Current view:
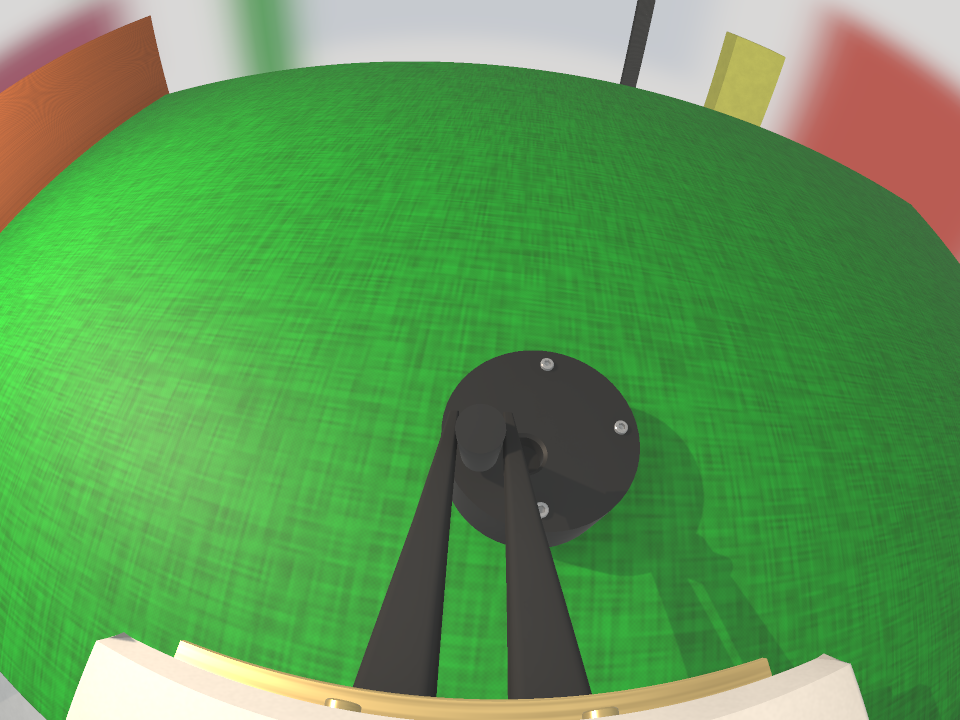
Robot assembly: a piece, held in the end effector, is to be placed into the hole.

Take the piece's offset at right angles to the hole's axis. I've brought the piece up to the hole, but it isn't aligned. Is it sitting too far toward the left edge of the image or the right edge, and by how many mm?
The left edge, 16 mm
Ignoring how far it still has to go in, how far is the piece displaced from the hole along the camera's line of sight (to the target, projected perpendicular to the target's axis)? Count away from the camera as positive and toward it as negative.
-7 mm
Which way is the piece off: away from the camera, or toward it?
toward
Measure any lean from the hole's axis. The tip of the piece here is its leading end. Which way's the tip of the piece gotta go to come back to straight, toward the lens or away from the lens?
Toward
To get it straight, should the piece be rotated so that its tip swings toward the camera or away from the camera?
Toward the camera
